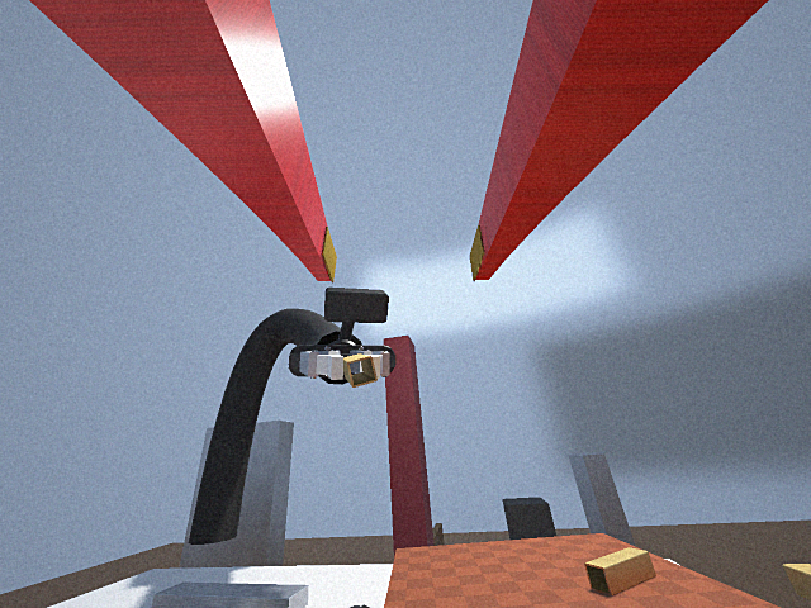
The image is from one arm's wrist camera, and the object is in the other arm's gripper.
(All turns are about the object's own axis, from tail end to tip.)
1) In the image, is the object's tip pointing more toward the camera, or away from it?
Toward
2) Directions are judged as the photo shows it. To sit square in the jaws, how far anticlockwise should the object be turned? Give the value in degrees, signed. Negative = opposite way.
-14
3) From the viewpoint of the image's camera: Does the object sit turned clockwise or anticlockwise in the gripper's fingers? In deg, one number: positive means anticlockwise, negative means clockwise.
14
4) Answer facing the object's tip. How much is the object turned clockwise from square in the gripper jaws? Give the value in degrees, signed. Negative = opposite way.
-14
